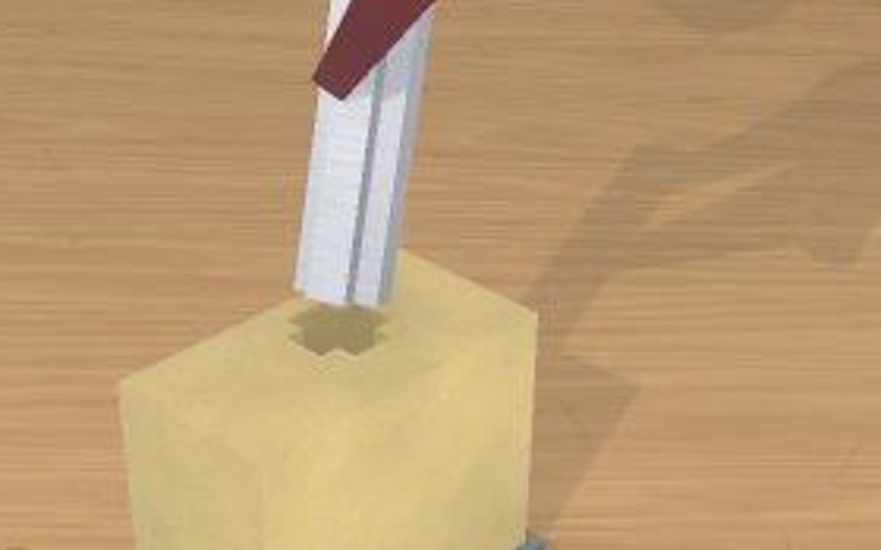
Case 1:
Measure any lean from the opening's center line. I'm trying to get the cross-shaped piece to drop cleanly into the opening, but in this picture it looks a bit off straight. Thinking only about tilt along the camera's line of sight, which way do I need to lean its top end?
Toward the camera

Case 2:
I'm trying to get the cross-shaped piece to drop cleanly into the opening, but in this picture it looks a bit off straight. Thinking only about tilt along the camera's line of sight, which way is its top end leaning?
Away from the camera

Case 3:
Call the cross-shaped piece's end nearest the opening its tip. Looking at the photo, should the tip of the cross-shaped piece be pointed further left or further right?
It should be pointed further right.

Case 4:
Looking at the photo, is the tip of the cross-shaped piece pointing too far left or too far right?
It's pointing too far left.
